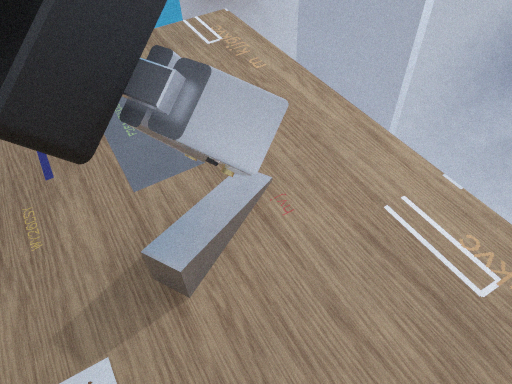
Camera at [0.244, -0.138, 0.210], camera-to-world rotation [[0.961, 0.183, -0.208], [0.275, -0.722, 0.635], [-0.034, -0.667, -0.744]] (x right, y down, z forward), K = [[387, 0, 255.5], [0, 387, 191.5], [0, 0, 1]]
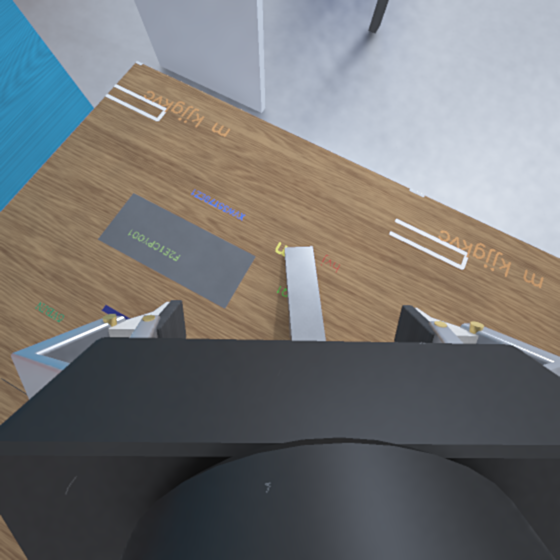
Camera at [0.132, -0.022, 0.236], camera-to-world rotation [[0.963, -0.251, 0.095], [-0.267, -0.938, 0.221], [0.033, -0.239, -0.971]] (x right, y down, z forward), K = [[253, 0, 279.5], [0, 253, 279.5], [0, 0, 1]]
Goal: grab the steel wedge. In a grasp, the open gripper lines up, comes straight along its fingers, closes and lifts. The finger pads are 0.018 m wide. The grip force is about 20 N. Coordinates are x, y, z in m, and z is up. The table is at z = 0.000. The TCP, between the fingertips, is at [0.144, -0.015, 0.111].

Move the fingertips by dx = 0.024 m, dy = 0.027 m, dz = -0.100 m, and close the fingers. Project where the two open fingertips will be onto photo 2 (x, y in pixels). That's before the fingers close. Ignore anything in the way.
[242, 292] and [356, 295]

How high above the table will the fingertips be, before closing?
0.010 m

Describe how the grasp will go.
It's held firmly, and lifts cleanly.

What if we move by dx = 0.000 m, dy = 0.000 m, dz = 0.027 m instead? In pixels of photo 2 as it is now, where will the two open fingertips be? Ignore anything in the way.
[161, 312] and [430, 318]

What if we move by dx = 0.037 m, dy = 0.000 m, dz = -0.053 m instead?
[262, 311] and [409, 314]

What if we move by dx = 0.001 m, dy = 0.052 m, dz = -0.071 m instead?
[204, 263] and [333, 267]

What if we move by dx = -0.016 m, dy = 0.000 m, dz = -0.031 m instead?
[175, 330] and [348, 334]
